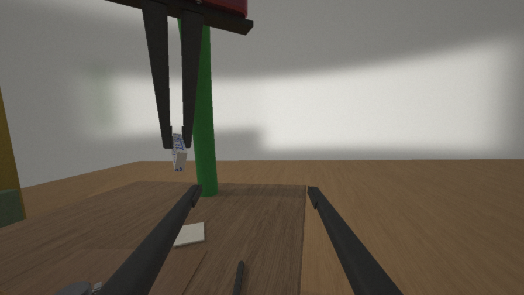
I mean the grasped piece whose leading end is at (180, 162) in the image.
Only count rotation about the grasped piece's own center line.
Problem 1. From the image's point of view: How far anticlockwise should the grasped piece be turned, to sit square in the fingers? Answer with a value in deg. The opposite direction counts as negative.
7
